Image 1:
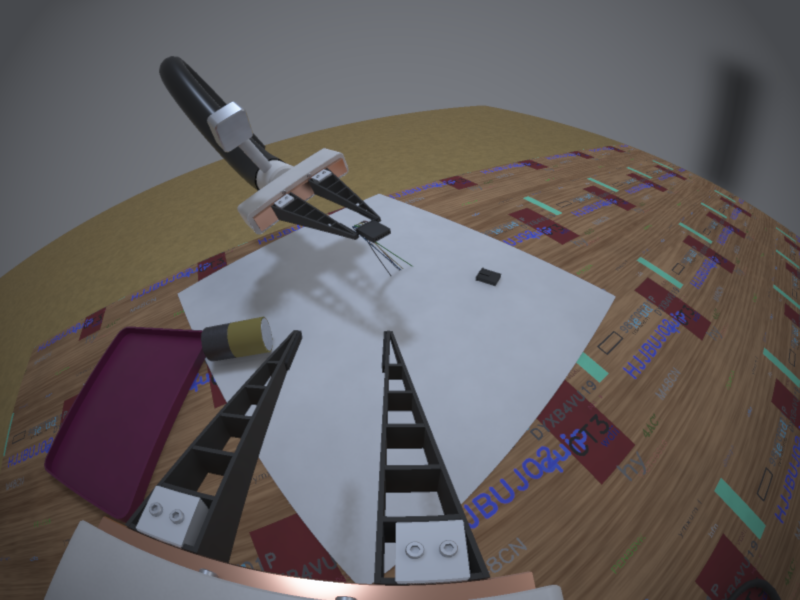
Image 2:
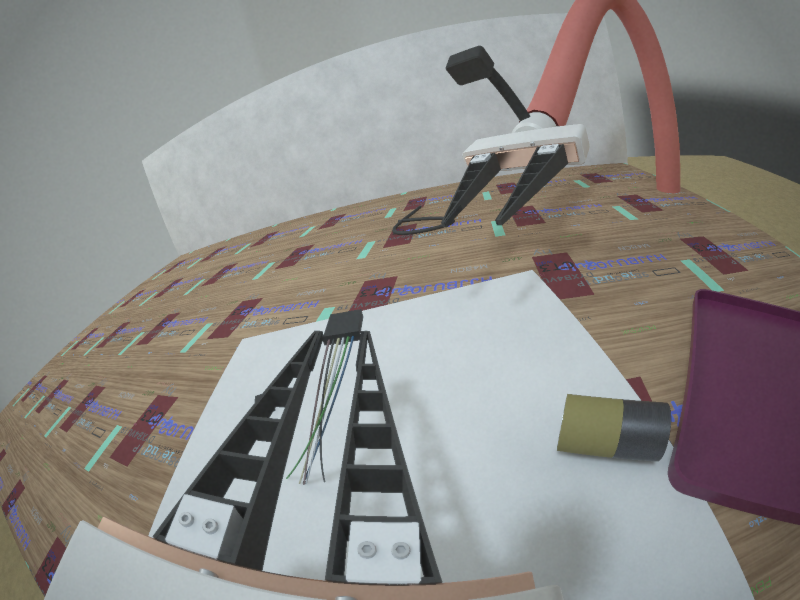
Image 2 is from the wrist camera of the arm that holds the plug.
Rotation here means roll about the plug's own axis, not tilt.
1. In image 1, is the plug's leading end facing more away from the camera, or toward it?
toward
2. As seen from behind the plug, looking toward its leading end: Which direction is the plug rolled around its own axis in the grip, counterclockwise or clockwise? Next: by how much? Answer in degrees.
11 degrees counterclockwise
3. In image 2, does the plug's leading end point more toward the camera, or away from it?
away
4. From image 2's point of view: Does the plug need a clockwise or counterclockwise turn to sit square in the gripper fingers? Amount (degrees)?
11 degrees clockwise
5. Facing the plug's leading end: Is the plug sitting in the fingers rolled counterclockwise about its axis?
no
